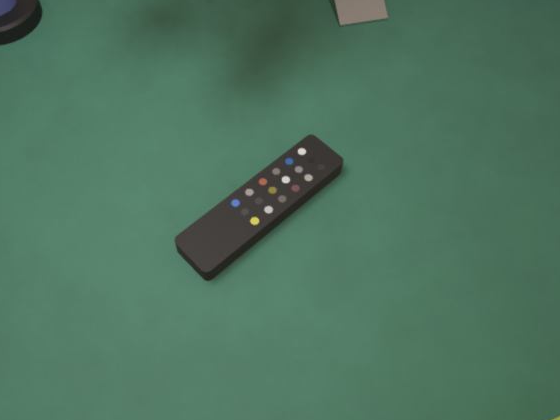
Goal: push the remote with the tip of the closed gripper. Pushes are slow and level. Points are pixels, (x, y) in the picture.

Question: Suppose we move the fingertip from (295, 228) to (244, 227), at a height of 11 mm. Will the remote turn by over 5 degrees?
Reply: Yes

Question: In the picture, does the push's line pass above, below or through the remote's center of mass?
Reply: Below it

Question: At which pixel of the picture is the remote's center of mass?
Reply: (262, 203)
